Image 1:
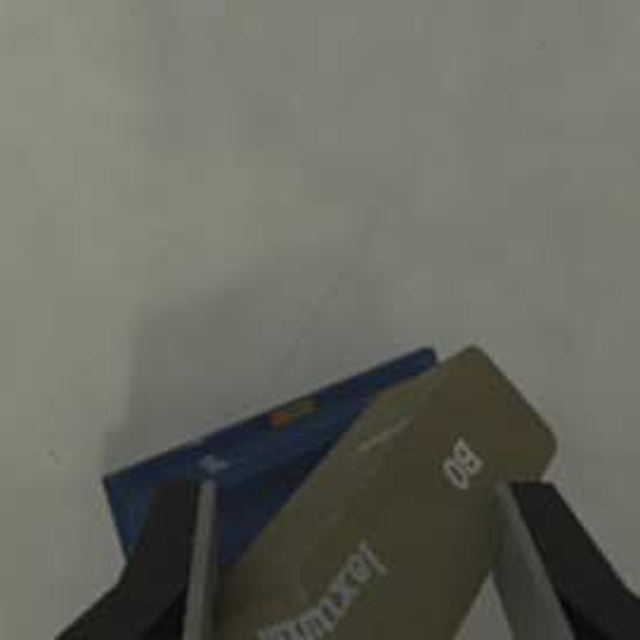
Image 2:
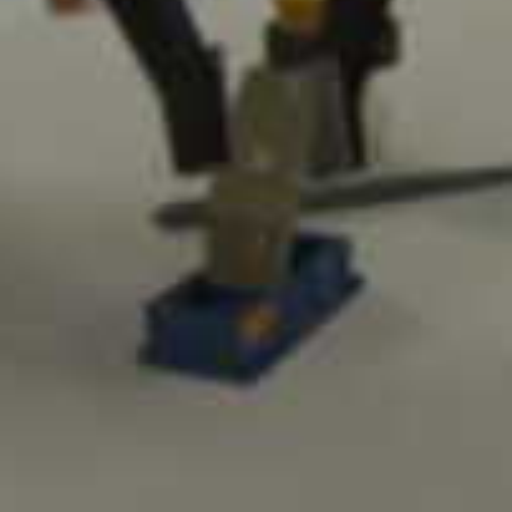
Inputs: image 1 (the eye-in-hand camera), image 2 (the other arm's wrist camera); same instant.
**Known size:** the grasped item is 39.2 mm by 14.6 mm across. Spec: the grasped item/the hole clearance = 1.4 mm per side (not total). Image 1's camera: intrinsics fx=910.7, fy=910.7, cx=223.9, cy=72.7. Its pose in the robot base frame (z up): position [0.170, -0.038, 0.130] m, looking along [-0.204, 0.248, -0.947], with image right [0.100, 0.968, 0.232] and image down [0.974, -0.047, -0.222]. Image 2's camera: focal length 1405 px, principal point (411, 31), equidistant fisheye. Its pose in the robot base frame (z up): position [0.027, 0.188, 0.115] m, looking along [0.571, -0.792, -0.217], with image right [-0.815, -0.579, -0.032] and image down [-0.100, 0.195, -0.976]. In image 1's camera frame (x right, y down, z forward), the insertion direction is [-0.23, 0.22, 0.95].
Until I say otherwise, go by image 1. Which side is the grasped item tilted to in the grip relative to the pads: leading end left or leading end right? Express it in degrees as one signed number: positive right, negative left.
-31

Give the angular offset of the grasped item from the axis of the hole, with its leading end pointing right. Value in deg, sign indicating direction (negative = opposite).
-17

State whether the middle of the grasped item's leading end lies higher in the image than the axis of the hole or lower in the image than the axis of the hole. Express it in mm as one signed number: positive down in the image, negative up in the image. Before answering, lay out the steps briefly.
Leading end at (331, 551), hole at (330, 520)
Gap along the axis ≈ 11.2 mm
Pushed straight in, it lands at (300, 527)
Its miss has a component of 5.3 px down in the image
Scale that way ≈ 8.66 px/mm
Offset = 5.3 / 8.66 = 0.6 mm
=> 0.6

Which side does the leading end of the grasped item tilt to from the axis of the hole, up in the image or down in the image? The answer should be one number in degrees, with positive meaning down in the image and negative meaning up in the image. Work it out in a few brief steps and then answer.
Leading end at (331, 551)
20 mm back along its center line: (443, 500)
If it were straight, that would be at (405, 611)
The difference has a component of 98.4 px up in the image
At about 11.43 px/mm, that's 98.4 / 11.43 = 8.6 mm
Its back end leans asin(8.6 / 20) = 25° that way, so its leading end points down in the image
=> 25

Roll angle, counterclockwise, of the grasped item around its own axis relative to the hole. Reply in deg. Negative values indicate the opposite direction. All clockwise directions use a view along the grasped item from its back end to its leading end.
17

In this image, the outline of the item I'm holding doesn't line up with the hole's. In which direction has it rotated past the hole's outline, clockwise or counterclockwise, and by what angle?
Counterclockwise, 17°.
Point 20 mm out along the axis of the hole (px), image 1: (395, 566)
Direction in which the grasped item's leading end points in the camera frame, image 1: [-0.48, 0.59, 0.65]
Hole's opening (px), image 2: (251, 269)
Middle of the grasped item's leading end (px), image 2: (260, 210)
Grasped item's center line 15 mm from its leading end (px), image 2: (262, 159)
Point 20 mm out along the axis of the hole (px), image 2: (244, 173)
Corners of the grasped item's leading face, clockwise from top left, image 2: (244, 132), (313, 144), (279, 295), (202, 282)
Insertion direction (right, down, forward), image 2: [0.03, 0.98, 0.22]
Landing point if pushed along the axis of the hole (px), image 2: (264, 263)
